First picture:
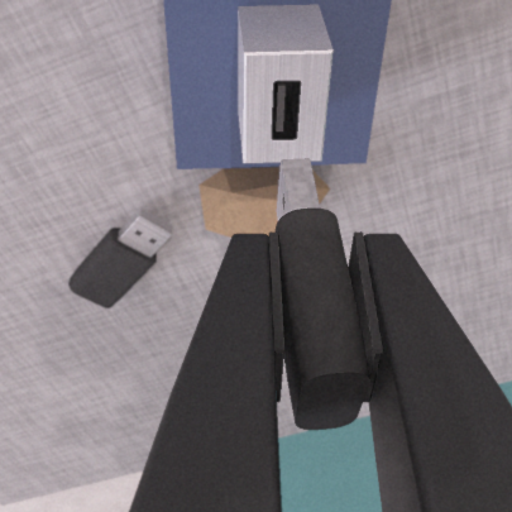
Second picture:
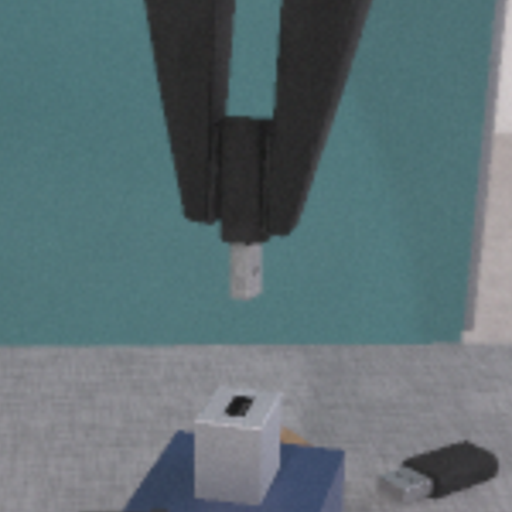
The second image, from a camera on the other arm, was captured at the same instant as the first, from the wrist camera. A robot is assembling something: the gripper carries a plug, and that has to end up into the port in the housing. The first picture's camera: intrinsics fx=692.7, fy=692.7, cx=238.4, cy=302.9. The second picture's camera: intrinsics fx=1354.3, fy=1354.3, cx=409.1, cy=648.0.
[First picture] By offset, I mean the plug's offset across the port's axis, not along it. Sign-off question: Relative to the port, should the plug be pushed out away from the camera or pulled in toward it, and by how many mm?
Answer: Out away from the camera, 3.8 mm
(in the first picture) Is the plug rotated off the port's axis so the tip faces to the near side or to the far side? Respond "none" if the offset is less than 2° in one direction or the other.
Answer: near side
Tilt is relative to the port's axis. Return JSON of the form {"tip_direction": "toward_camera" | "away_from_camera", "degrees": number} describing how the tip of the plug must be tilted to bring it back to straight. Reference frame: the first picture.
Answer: {"tip_direction": "away_from_camera", "degrees": 11}
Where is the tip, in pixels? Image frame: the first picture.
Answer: (292, 185)
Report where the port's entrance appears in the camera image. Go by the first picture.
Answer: (285, 111)
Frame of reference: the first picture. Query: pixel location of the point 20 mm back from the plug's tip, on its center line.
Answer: (310, 288)
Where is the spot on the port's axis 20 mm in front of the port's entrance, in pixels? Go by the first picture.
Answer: (297, 173)
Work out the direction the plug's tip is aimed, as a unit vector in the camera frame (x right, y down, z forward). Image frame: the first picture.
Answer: [-0.09, -0.83, 0.55]
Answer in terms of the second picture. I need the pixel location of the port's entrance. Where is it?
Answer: (239, 406)
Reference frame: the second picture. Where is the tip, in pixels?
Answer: (245, 296)
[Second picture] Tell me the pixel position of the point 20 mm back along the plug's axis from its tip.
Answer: (246, 203)
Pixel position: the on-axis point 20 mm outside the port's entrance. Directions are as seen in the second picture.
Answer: (239, 325)
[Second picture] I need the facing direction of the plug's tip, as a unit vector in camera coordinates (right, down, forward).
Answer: [-0.06, 0.93, 0.36]
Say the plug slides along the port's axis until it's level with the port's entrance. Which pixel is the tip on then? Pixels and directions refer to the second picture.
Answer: (243, 412)
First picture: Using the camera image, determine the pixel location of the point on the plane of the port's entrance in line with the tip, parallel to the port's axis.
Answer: (276, 95)
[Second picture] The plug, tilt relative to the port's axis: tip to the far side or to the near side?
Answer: near side
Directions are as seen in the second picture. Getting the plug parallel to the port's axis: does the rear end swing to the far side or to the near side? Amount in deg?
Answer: 11° to the near side
